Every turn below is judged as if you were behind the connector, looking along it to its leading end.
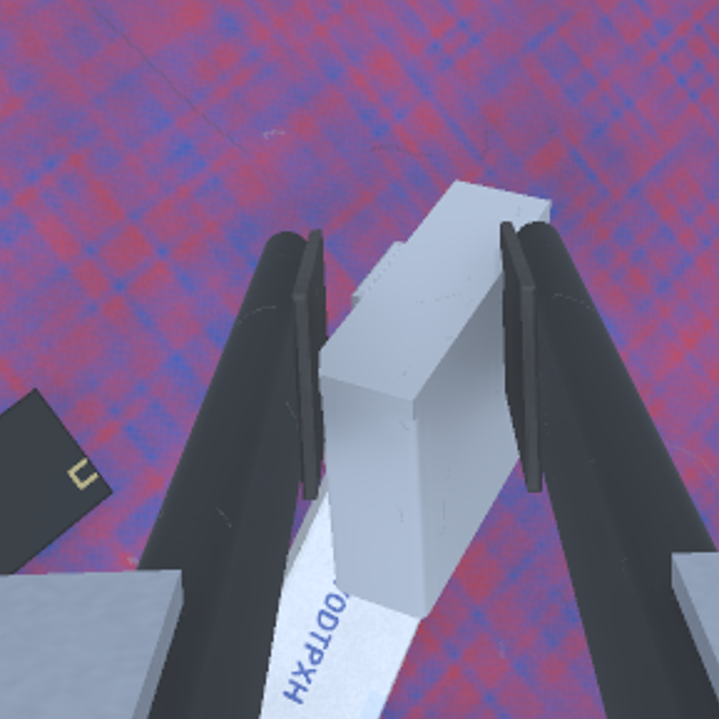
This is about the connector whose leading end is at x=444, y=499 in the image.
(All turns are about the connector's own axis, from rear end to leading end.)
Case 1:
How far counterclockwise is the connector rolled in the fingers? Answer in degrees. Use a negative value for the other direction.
-26
